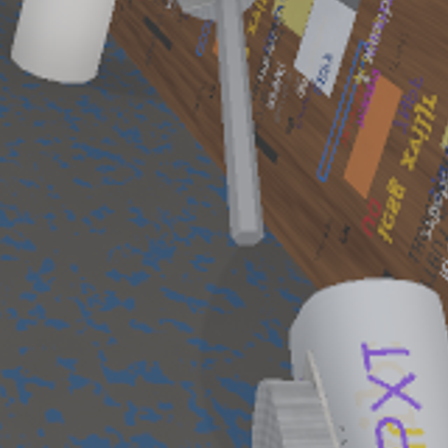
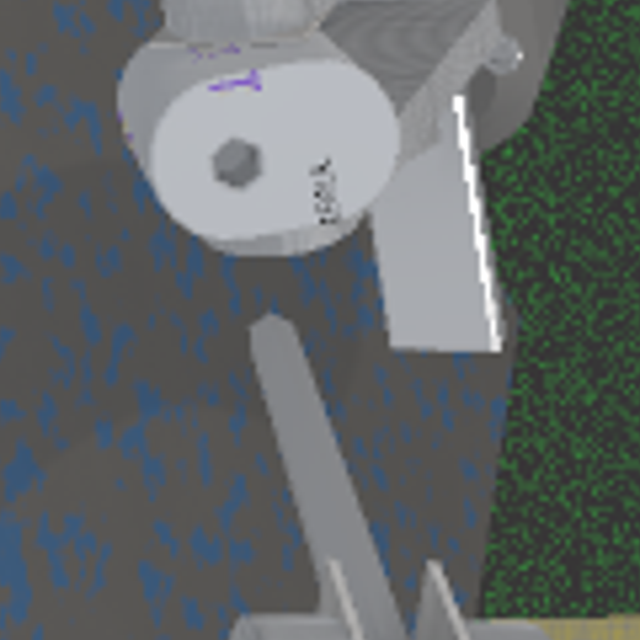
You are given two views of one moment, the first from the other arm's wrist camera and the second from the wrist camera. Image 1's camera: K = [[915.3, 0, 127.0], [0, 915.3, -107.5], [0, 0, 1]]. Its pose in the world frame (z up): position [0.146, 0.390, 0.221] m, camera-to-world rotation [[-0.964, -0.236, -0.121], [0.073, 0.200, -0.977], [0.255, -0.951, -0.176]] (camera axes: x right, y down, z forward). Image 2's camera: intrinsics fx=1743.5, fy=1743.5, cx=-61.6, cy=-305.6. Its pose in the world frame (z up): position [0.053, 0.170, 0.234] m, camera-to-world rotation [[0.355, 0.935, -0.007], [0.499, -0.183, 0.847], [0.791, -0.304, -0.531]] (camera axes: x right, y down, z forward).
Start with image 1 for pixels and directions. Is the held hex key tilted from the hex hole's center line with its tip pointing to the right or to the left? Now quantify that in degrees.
0.2° right
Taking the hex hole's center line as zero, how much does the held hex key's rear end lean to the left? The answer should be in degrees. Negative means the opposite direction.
+0.2
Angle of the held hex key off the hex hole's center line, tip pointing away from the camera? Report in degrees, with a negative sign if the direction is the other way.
-6.4
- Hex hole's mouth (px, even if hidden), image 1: [348, 328]
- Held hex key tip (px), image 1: [247, 238]
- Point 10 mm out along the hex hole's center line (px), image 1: [335, 240]
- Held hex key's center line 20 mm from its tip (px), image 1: [236, 104]
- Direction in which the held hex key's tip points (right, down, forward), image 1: [-0.02, 0.63, -0.77]
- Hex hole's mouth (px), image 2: [237, 165]
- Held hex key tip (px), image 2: [271, 336]
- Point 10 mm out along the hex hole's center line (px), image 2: [266, 206]
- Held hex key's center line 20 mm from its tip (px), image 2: [311, 458]
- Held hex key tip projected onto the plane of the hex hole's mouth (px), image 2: [241, 285]
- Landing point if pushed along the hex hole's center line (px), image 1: [255, 329]
